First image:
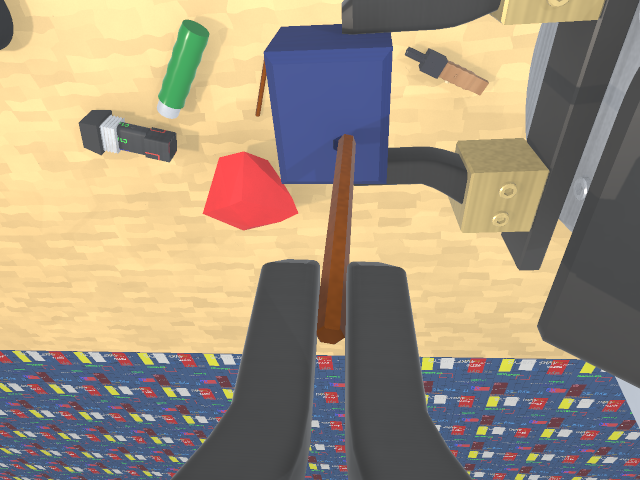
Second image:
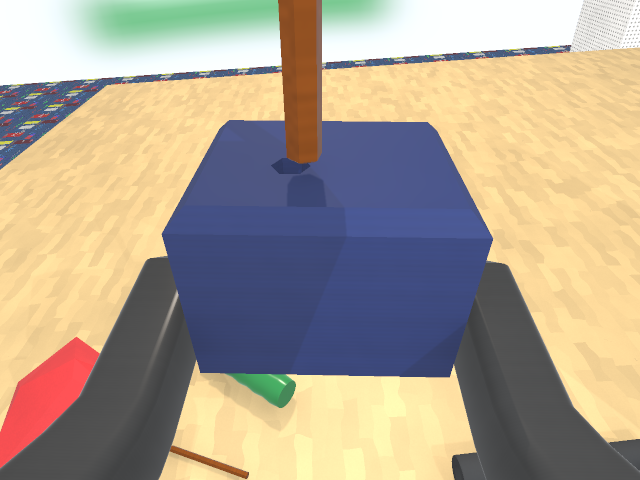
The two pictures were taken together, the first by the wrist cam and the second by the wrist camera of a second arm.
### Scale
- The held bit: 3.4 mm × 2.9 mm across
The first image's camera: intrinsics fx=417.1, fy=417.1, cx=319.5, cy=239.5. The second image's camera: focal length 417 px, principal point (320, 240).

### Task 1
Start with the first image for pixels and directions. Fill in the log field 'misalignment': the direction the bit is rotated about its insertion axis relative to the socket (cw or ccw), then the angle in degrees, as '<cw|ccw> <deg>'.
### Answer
ccw 17.3
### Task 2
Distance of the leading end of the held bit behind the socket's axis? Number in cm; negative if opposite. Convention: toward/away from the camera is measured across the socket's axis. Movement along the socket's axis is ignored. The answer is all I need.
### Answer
-0.16
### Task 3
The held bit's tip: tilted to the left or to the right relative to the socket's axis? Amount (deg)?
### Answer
0.1° left
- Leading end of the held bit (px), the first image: (347, 141)
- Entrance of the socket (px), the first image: (341, 144)
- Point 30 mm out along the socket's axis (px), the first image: (330, 240)
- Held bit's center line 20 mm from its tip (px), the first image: (341, 199)
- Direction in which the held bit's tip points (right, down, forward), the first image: [0.09, -0.64, 0.77]
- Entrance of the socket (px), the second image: (290, 165)
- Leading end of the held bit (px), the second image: (304, 157)
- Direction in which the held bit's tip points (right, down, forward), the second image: [0.00, 0.80, 0.60]
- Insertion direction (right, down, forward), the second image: [0.00, 0.80, 0.60]
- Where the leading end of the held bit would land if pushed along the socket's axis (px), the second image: (304, 171)
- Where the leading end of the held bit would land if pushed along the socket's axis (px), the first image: (347, 137)
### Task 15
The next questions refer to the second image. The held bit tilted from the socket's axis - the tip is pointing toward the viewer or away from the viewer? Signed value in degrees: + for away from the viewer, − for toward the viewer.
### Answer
0.1
